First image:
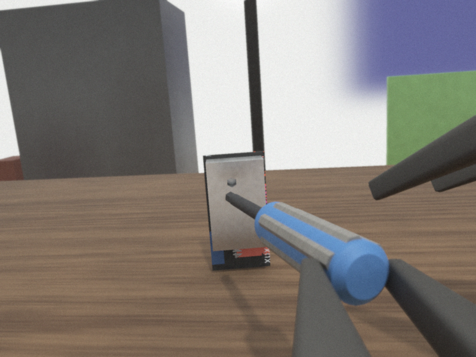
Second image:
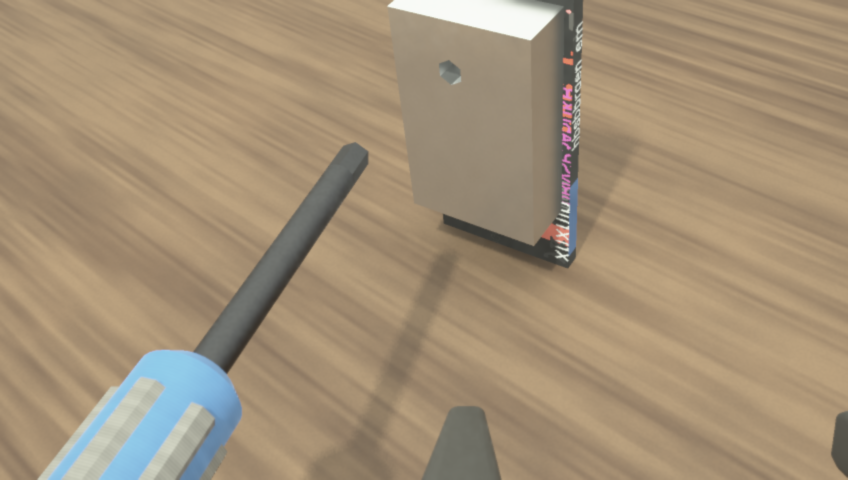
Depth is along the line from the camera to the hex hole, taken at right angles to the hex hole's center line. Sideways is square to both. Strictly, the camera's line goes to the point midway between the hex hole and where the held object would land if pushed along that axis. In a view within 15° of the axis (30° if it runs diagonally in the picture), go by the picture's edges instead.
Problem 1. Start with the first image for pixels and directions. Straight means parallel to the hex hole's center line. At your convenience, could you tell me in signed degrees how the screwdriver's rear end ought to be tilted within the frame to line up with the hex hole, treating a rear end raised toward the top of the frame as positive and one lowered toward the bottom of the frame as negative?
-5.0°

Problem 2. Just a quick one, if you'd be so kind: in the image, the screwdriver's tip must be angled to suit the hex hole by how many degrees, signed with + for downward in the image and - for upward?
-5.0°

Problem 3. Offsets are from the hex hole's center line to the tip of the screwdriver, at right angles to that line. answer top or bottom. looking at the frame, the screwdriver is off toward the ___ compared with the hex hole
bottom

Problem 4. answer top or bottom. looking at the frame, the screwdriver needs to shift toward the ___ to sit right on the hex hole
top

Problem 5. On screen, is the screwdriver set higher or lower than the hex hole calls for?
lower

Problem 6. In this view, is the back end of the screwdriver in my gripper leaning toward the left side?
No

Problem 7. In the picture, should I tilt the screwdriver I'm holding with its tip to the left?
No

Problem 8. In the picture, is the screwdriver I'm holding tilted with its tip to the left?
Yes

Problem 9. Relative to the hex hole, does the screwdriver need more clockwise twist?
No.

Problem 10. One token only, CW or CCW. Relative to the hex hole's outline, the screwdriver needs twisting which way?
CCW

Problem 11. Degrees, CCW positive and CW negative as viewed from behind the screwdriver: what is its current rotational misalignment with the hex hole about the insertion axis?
-5.3°

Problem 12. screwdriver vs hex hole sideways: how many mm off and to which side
2.1 mm, left

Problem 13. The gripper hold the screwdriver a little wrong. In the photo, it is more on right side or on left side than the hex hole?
Left side
